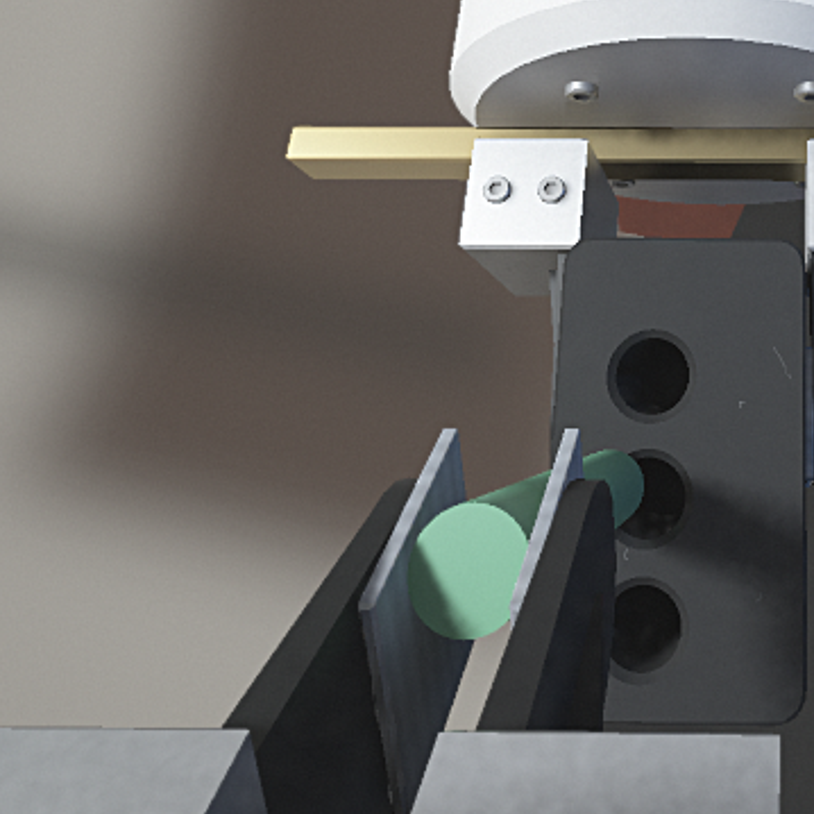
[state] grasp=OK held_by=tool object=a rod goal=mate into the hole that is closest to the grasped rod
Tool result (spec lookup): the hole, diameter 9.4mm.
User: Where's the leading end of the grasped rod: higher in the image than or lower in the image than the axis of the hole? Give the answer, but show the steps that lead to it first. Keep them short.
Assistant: Tip at (608, 487), hole at (646, 498)
Gap along the axis ≈ 0.1 mm
Pushed straight in, it lands at (609, 486)
Its miss has a component of 11.8 px up in the image
Scale that way ≈ 8.83 px/mm
Offset = 11.8 / 8.83 = 1.3 mm
Answer: higher

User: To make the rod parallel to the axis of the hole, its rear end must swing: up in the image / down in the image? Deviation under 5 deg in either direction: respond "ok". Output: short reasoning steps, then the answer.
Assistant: Tip at (608, 487)
50 mm back along its center line: (499, 552)
If it were straight, that would be at (499, 552)
The difference has a component of 0.0 px up in the image
At about 14.43 px/mm, that's 0.0 / 14.43 = 0.0 mm
Its rear end leans asin(0.0 / 50) = 0° that way
Answer: ok
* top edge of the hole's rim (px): (648, 457)
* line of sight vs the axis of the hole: 9 deg
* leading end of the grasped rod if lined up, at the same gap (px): (646, 498)
